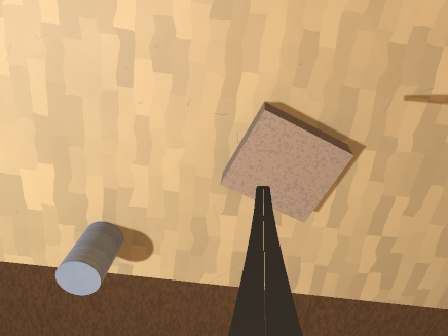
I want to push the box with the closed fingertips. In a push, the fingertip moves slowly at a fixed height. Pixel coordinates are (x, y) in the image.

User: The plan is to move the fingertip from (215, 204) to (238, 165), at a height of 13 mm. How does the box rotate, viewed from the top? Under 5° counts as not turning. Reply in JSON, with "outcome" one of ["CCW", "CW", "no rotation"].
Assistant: {"outcome": "CW"}

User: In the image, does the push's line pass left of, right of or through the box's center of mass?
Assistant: Left of it

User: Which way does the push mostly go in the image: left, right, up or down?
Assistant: up
